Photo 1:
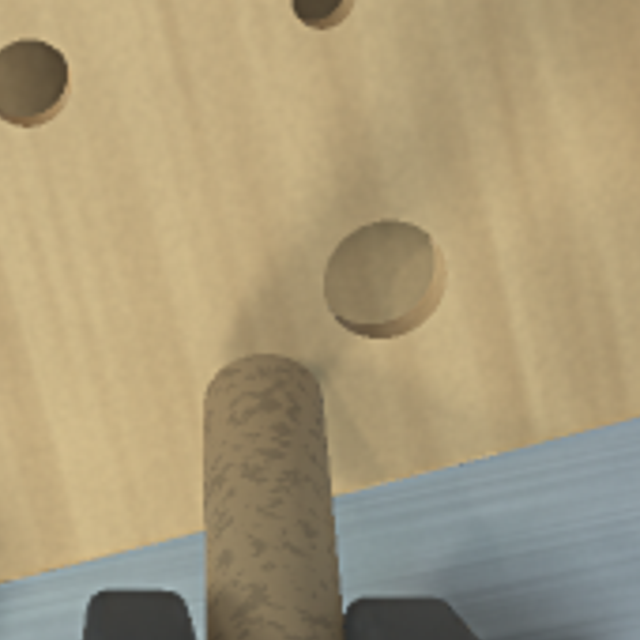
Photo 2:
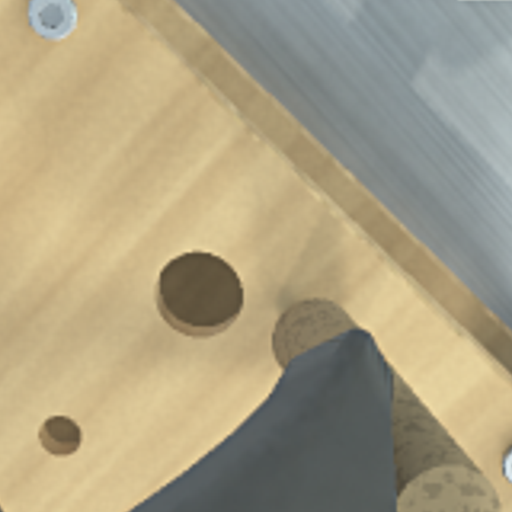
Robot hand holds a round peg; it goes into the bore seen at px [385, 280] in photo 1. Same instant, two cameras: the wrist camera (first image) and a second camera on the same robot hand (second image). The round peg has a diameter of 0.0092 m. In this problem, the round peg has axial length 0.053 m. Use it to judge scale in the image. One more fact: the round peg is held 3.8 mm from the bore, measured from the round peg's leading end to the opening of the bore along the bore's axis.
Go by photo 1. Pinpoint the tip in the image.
(263, 404)
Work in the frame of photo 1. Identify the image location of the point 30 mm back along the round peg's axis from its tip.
(274, 633)
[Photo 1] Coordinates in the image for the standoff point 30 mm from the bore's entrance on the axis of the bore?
(482, 401)
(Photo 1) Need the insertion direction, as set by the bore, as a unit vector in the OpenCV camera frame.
[0.04, -0.35, 0.93]
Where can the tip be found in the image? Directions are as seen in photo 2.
(313, 339)
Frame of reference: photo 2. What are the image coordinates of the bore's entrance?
(199, 295)
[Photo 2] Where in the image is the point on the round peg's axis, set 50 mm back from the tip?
(437, 506)
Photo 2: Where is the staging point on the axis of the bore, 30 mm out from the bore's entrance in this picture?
(168, 379)
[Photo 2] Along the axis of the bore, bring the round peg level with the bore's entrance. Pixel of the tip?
(315, 330)
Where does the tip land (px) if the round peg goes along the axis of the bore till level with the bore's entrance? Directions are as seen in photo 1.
(255, 389)
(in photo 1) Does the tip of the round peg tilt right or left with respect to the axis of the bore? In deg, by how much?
Right, 6°
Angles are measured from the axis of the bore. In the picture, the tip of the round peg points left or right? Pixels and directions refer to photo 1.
right
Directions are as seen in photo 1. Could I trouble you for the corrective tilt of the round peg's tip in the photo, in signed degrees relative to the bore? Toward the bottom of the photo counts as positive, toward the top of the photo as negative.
+12°
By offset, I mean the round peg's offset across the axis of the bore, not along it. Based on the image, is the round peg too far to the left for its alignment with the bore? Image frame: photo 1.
Yes
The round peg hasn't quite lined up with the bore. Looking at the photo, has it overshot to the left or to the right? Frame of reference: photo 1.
It has overshot to the left.
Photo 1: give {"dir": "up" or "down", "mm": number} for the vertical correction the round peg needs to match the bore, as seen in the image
{"dir": "up", "mm": 9.1}
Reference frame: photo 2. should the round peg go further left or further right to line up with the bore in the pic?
further left
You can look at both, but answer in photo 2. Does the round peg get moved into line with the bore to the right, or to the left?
left
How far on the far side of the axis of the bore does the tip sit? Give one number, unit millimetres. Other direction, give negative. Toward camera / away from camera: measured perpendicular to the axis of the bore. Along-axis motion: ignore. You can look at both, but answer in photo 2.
0.6
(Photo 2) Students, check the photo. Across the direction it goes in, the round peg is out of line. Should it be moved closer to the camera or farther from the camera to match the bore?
Closer
